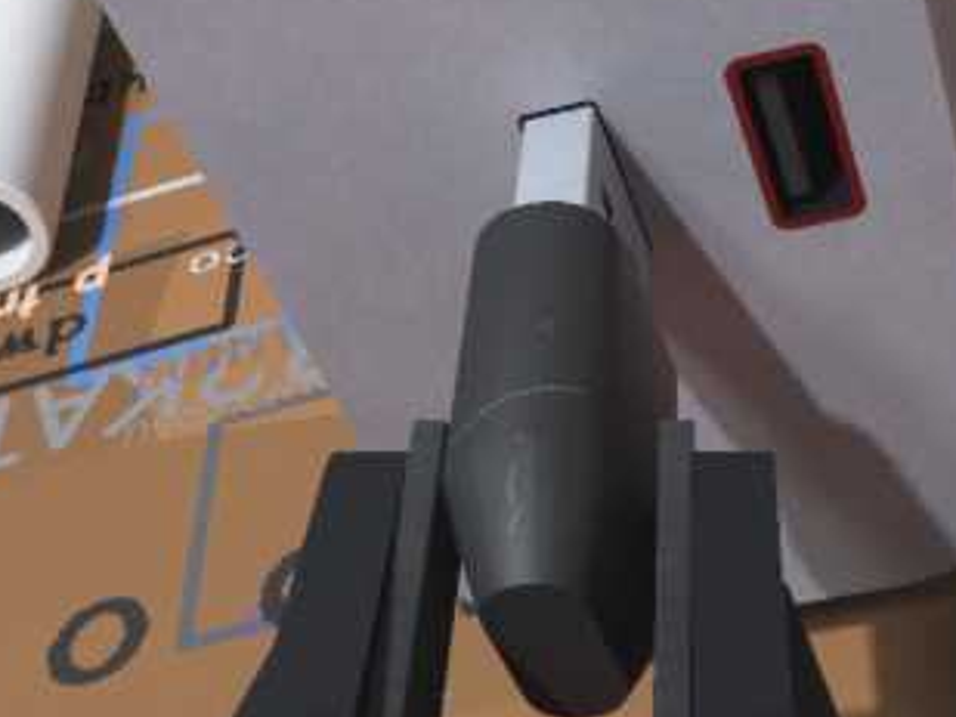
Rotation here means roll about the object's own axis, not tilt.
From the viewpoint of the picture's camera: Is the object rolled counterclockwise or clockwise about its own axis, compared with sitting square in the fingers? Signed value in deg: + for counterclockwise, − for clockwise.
+15
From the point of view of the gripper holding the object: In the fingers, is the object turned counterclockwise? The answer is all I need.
yes
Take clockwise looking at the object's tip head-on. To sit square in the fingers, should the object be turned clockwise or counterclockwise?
counterclockwise
